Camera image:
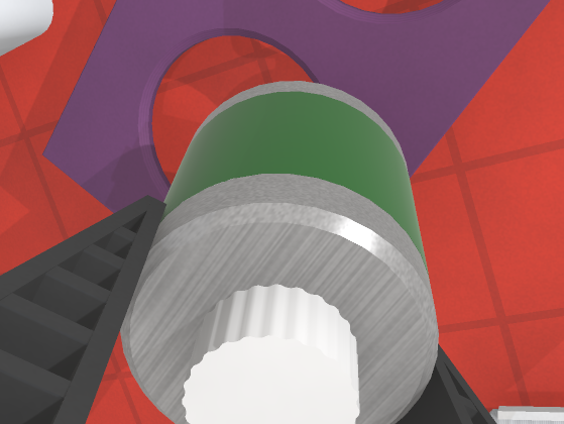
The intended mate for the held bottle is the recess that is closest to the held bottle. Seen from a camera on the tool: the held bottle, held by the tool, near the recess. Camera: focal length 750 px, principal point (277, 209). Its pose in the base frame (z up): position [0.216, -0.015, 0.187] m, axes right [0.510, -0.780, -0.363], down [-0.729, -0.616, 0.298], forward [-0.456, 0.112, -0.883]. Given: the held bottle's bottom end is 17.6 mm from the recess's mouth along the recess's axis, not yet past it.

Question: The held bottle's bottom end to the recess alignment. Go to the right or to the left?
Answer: left

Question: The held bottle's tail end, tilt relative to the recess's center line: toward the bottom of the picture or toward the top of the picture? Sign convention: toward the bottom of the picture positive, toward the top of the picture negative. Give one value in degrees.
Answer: 9.3

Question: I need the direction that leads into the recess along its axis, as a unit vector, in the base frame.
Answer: [0.00, 0.00, -1.00]

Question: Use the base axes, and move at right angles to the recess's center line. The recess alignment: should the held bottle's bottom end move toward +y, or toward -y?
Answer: +y

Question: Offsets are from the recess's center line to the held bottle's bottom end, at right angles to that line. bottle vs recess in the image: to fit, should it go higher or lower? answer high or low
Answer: high

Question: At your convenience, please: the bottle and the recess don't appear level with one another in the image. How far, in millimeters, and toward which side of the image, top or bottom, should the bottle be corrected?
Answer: Toward the top, 4.4 mm

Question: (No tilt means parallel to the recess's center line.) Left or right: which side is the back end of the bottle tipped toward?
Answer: Right

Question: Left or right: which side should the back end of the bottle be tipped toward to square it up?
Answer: Left

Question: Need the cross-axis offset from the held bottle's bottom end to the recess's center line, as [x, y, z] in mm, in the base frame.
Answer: [-8.8, 21.5, 0.0]
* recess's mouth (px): (233, 140)
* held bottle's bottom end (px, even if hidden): (294, 185)
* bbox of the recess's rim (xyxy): [145, 36, 329, 235]
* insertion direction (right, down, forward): [0.36, -0.30, 0.88]
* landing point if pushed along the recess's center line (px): (319, 166)
